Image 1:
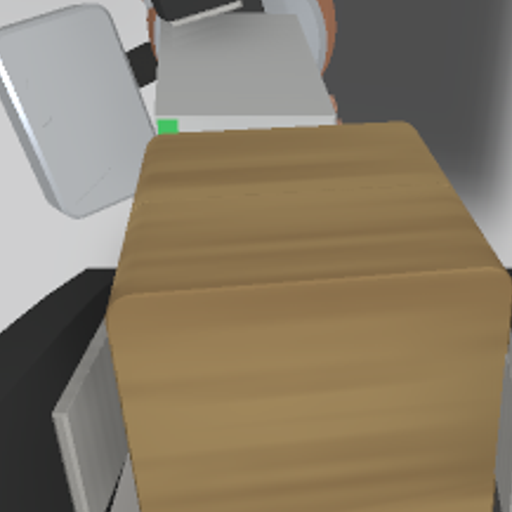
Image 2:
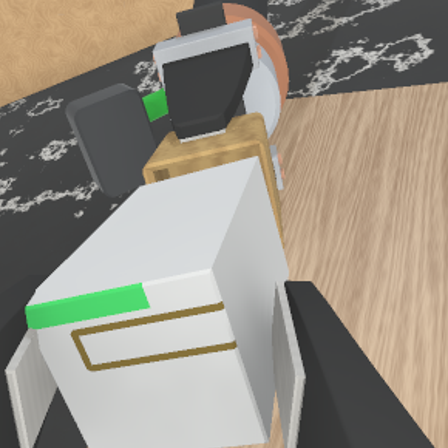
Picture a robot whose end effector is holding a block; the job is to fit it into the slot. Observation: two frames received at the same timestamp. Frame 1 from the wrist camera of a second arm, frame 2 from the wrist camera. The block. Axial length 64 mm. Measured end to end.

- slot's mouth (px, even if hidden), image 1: (290, 249)
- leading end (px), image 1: (248, 196)
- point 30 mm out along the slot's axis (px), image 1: (278, 176)
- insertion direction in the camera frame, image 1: [0.16, 0.47, -0.87]
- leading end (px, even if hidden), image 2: (215, 228)
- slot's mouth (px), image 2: (215, 211)
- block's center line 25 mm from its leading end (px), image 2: (196, 270)
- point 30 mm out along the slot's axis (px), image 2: (206, 250)
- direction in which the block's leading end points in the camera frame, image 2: [0.17, -0.44, 0.88]
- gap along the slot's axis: 31.1 mm
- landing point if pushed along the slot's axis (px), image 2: (223, 191)
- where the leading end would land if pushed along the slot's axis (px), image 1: (253, 275)

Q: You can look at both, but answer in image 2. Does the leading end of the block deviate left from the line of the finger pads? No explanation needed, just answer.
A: no

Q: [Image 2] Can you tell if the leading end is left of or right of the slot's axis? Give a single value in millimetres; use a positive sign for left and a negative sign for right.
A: -1.2

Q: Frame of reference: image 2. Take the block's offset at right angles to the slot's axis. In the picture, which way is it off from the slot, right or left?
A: right

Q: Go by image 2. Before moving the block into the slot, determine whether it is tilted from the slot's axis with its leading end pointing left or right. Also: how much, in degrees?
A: 5 deg right

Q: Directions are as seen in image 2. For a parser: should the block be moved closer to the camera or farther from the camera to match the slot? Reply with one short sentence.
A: It should be moved farther from the camera.

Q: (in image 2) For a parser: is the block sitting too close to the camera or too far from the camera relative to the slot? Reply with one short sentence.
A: It is too close to the camera.

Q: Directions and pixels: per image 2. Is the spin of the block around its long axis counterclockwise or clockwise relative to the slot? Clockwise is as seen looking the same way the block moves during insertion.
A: counterclockwise

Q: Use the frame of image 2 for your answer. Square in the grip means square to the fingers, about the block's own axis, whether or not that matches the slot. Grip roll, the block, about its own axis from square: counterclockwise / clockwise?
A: counterclockwise

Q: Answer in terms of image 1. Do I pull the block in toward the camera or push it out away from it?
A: Pull it in toward the camera, 3.8 mm.

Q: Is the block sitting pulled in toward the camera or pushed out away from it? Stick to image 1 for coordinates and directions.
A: Pushed out away from the camera, 3.8 mm.
